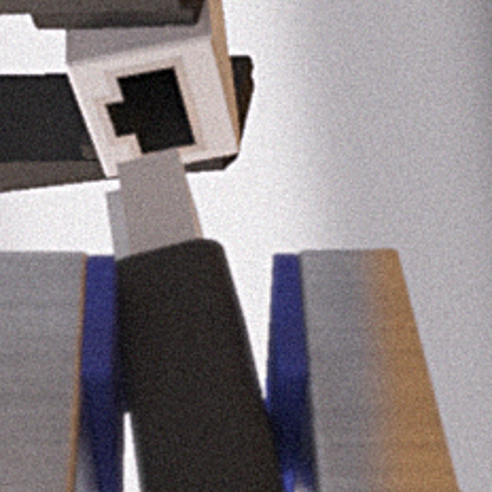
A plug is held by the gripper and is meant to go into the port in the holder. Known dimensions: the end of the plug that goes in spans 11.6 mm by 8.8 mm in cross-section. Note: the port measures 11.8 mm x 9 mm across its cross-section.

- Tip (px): [160, 194]
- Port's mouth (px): [157, 111]
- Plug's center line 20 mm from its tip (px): [186, 332]
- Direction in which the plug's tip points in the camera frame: [-0.20, -0.76, 0.61]
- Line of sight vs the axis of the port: 39°
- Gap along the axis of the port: 16 mm
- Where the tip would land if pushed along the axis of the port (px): [154, 99]
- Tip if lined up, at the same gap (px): [163, 207]

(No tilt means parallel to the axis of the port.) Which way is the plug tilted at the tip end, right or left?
Left

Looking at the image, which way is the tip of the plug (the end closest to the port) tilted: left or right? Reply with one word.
left

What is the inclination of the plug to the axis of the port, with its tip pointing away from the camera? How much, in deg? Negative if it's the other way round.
1

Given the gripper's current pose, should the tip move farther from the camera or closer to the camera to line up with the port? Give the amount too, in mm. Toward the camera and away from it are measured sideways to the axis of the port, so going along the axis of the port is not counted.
2 mm farther

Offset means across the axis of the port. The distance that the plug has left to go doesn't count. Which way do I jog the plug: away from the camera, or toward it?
away
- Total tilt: 5°
